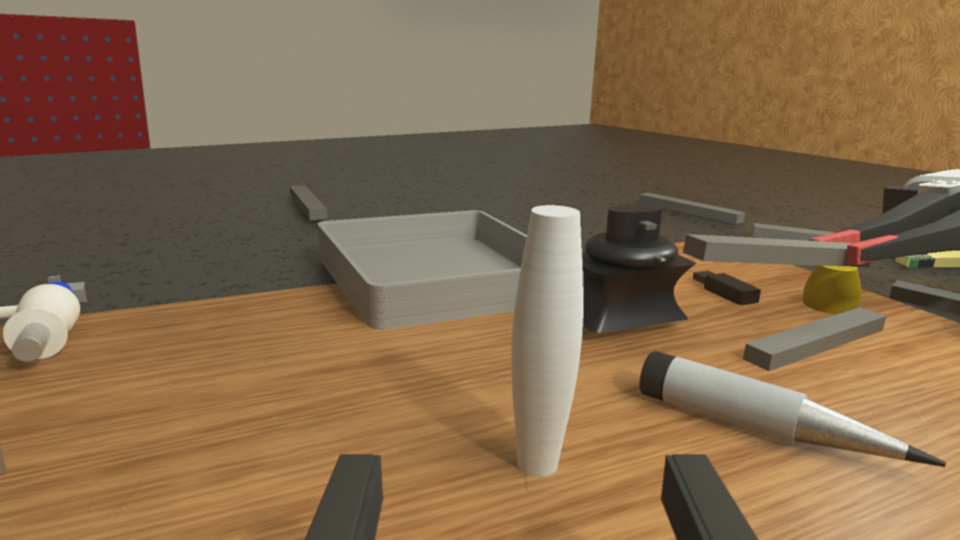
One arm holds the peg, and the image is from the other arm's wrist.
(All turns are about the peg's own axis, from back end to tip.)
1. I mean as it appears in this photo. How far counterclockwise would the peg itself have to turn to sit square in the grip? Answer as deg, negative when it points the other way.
6

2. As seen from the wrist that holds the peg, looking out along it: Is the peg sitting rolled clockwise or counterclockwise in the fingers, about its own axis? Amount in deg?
counterclockwise, 6 degrees

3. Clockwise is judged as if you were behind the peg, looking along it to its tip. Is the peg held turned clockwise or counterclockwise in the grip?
counterclockwise

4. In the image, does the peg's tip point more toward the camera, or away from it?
toward
